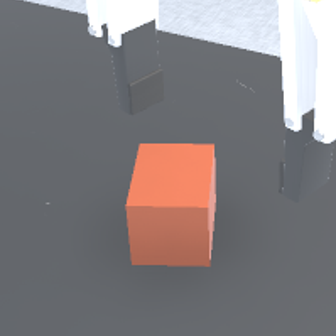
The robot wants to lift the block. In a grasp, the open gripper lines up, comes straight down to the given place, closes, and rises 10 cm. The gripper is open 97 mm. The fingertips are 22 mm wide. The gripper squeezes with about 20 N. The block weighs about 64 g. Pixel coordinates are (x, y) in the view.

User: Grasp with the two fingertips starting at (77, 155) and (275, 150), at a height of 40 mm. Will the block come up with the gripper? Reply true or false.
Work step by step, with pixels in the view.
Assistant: Way in: clear.
Between the pads: nothing. They close 4 mm short of it.
Answer: false
